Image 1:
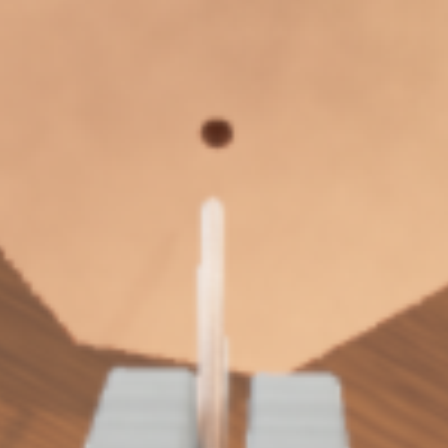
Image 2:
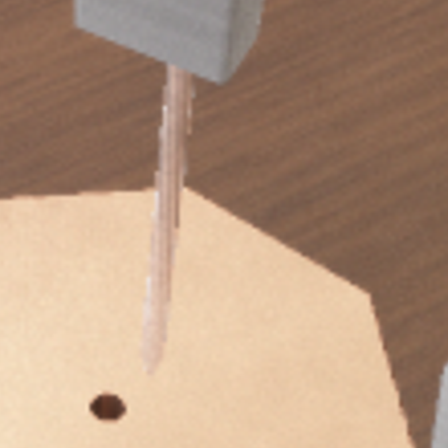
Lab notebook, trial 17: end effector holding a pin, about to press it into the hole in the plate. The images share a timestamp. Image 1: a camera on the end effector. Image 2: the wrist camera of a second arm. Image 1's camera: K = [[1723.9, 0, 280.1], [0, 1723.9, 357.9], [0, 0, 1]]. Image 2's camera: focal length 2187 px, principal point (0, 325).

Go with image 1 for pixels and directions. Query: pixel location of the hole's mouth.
(216, 133)
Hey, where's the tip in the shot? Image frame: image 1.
(213, 198)
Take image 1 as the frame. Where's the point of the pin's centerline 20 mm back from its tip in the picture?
(212, 283)
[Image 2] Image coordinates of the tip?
(150, 377)
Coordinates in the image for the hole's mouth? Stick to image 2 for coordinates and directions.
(108, 407)
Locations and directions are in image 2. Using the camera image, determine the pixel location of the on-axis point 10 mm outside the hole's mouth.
(114, 345)
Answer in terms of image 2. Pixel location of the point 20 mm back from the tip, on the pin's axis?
(164, 234)
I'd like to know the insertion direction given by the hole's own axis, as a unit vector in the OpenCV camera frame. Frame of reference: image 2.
[-0.03, 0.63, 0.77]
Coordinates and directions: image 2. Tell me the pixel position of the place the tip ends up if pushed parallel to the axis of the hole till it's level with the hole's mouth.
(143, 424)
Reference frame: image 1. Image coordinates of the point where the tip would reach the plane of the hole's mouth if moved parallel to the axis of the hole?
(215, 168)
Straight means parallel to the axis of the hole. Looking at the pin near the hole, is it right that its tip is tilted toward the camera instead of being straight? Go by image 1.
No
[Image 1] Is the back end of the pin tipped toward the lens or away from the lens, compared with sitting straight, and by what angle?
Toward the lens, 2°
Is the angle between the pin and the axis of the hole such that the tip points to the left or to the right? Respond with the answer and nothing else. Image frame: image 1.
Left
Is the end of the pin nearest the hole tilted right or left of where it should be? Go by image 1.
left
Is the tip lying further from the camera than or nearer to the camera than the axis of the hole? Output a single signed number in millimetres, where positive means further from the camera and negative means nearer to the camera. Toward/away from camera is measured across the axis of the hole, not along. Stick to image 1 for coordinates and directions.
4
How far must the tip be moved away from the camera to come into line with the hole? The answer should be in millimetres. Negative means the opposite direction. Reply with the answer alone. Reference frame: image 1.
-4
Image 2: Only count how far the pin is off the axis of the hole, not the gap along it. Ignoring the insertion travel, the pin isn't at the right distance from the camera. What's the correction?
Move it farther from the camera.
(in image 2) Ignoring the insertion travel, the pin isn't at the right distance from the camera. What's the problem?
It's too close to the camera.
